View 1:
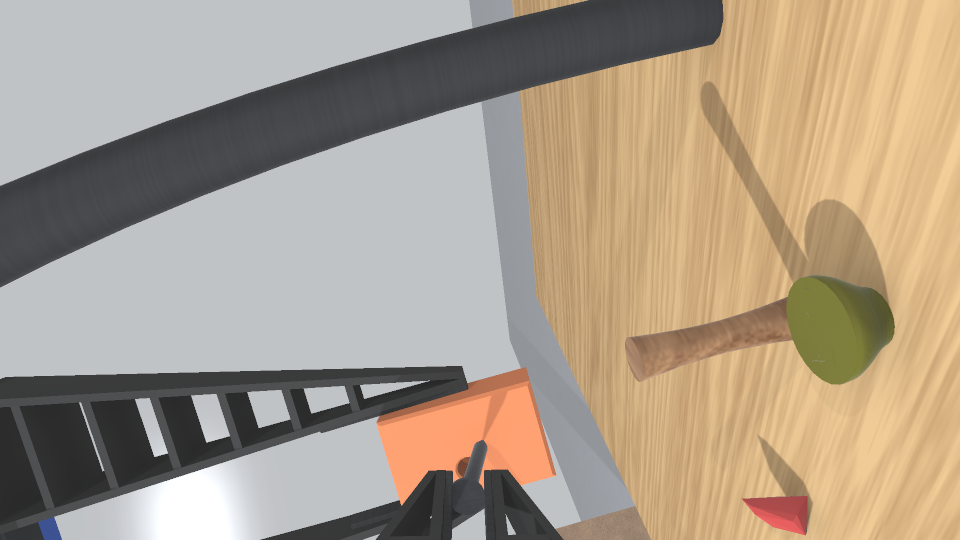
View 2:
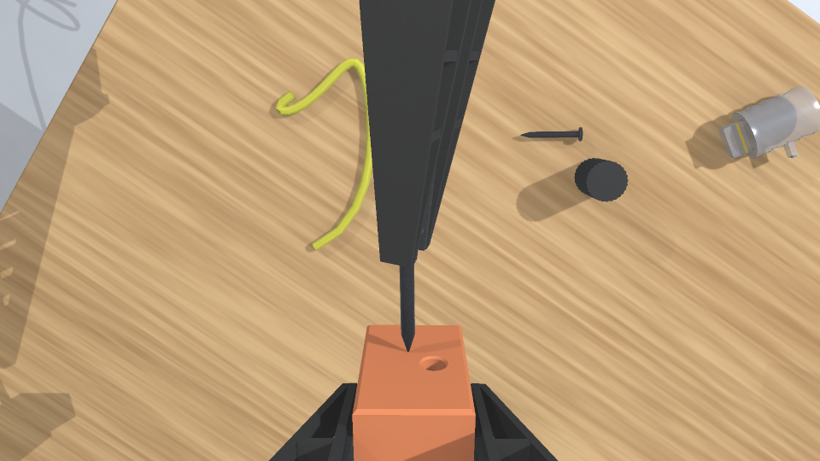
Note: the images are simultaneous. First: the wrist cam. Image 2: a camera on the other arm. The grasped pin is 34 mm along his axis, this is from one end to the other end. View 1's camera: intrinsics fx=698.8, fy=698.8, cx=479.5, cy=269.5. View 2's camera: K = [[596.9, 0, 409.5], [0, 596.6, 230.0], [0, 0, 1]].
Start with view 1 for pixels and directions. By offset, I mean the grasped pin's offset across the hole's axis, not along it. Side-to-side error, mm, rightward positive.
3.4 mm
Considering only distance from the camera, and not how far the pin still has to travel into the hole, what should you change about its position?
Move it farther from the camera
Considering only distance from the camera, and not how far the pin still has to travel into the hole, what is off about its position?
It is too close to the camera
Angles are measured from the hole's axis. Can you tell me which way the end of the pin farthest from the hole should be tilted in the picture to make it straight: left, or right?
Right
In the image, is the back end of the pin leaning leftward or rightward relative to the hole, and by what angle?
Leftward, 5.9°
